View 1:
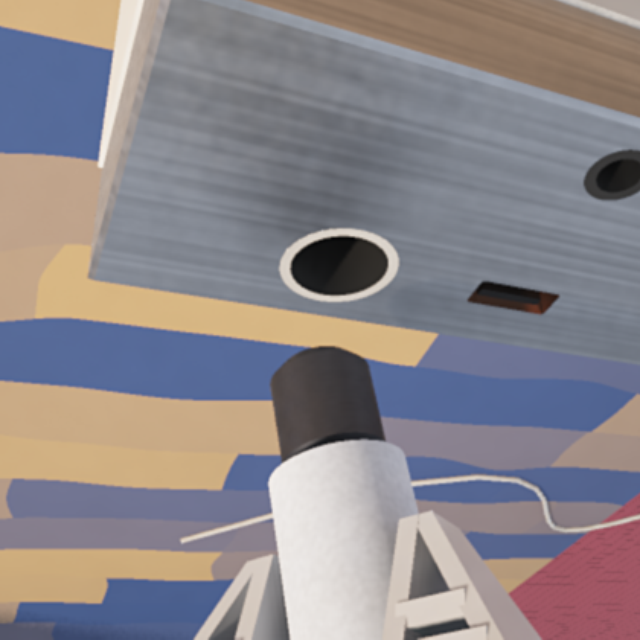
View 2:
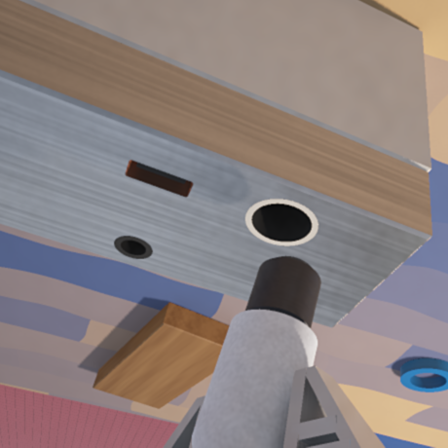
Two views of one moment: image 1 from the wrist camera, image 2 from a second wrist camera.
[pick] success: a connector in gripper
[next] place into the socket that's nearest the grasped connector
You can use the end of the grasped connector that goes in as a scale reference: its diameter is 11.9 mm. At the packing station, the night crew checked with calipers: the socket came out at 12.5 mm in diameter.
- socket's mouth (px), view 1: (339, 266)
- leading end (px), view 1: (317, 364)
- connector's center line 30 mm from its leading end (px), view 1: (365, 618)
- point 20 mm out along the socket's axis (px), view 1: (350, 406)
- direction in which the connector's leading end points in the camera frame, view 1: [-0.23, -0.80, 0.56]
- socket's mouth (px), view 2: (281, 223)
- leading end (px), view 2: (291, 269)
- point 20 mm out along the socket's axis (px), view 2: (268, 307)
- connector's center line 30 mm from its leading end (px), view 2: (248, 425)
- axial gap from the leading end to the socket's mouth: 13 mm
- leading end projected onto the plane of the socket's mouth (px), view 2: (299, 217)
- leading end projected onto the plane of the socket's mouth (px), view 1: (313, 279)
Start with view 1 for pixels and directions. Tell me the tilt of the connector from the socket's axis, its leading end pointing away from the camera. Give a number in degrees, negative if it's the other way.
-1.5
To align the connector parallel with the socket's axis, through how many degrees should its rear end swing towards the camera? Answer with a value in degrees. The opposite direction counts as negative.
1.5
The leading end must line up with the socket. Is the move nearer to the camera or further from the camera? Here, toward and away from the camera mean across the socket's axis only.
nearer
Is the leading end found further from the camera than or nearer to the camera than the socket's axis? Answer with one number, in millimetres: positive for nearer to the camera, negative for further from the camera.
-2
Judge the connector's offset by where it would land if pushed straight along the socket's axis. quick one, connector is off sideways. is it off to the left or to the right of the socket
to the left
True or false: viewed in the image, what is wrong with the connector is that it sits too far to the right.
False
